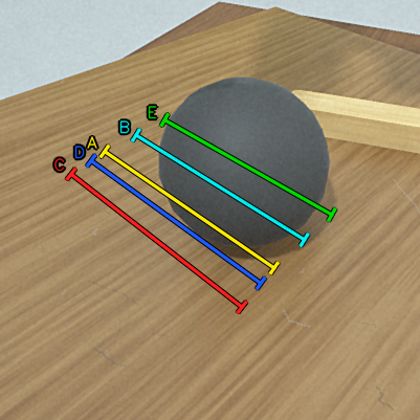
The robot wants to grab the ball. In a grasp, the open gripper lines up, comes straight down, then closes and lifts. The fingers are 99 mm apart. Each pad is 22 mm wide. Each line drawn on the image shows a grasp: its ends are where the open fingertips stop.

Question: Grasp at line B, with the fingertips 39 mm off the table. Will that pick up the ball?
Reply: Yes
